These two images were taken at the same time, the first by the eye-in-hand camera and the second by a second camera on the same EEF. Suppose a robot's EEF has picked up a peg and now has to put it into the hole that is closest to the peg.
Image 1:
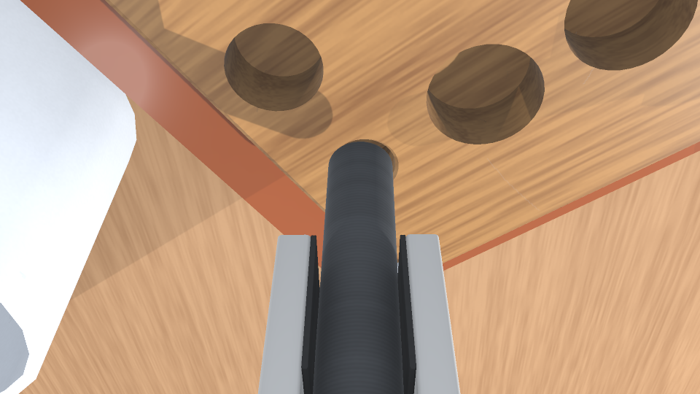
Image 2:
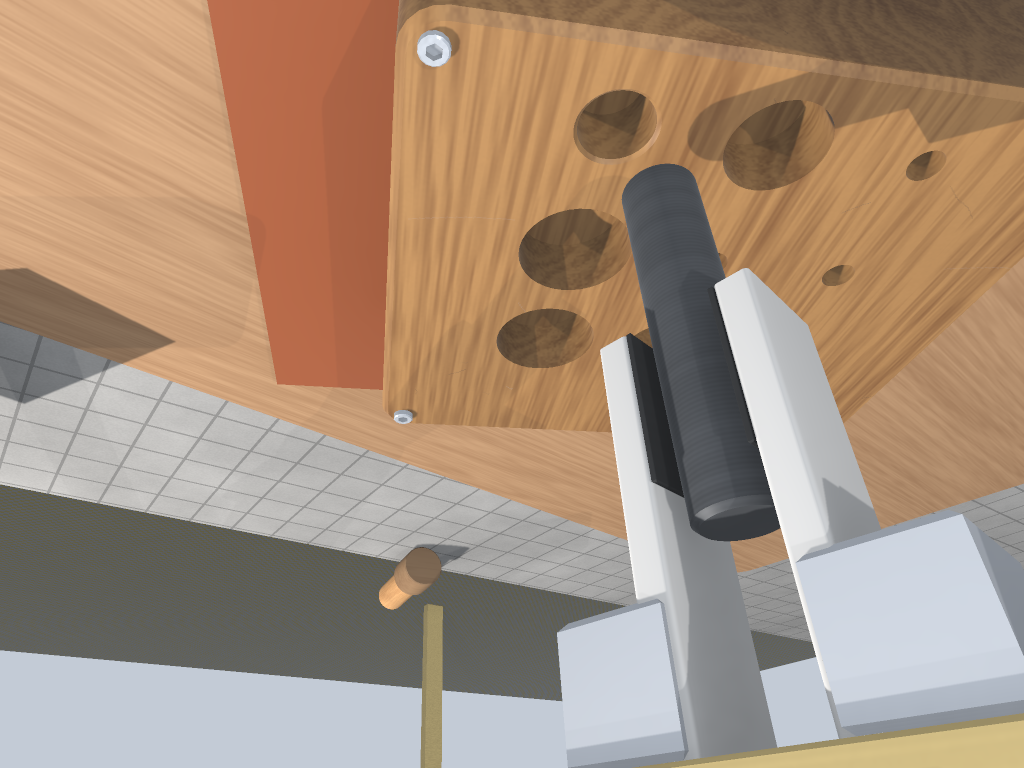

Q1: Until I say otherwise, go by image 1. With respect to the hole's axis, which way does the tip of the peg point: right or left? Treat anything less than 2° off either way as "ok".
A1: ok
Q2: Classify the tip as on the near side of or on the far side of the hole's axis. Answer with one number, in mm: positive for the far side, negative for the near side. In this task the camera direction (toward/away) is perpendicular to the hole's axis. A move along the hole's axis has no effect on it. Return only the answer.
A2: -7.8
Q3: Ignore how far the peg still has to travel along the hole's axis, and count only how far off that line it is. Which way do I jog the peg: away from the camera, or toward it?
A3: away
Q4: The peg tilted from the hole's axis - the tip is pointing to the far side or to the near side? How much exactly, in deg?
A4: 0°
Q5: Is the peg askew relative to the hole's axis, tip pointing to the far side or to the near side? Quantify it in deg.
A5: 0°
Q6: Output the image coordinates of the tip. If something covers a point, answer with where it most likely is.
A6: (360, 164)
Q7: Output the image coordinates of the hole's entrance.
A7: (363, 166)
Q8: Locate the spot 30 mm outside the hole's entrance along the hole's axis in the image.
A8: (365, 276)
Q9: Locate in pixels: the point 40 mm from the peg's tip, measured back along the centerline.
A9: (358, 341)
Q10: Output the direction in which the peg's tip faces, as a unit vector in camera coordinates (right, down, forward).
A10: [0.02, -0.66, 0.75]
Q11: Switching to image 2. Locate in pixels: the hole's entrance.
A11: (617, 128)
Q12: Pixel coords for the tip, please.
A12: (658, 190)
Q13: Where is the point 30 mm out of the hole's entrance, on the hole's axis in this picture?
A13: (645, 265)
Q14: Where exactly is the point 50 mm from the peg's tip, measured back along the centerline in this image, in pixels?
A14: (729, 469)
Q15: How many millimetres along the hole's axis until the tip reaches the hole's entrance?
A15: 9.3 mm
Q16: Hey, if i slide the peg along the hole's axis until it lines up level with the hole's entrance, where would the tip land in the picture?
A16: (649, 153)
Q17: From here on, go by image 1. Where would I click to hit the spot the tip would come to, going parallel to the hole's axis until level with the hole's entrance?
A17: (360, 135)
